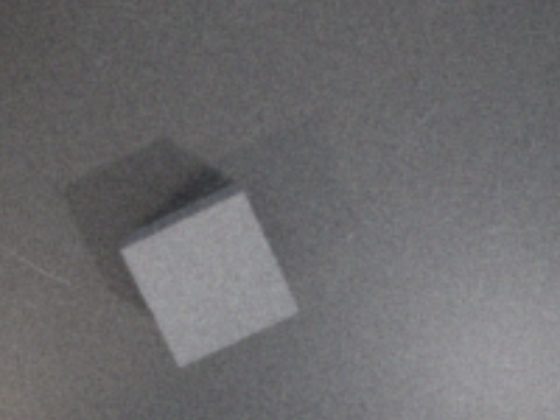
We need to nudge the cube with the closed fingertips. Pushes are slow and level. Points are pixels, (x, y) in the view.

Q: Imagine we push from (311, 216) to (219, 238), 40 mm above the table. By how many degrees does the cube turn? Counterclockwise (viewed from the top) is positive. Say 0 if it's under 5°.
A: 24

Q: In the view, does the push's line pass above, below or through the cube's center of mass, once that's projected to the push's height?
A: Above it

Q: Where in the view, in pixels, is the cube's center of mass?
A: (209, 269)

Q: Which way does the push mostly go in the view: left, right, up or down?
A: left
